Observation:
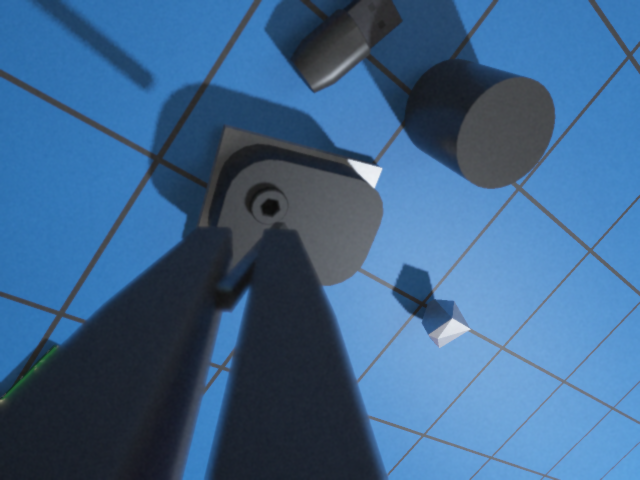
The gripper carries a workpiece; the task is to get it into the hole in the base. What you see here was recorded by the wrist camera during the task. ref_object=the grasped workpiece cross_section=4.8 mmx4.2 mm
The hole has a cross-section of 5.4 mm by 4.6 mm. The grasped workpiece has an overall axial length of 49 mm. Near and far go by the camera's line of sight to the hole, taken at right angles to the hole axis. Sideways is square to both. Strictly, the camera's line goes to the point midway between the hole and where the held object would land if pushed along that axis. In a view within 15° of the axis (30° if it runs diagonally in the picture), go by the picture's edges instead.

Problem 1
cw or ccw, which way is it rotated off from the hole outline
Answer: ccw
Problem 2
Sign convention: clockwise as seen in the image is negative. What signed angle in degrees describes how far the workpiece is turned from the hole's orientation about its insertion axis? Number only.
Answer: 16.6
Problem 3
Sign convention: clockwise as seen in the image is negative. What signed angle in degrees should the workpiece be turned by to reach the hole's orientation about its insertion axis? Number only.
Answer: -16.6
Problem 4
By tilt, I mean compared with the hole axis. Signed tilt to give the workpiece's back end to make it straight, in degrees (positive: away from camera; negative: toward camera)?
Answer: +24.1°
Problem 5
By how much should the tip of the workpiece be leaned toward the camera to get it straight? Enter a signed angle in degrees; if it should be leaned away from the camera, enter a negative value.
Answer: 24.1°
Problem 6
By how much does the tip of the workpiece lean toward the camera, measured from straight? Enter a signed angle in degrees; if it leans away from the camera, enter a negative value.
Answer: -24.1°
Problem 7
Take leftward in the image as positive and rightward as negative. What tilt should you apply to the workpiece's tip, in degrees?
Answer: 15.3°
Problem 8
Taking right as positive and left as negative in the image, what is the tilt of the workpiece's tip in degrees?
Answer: 15.3°
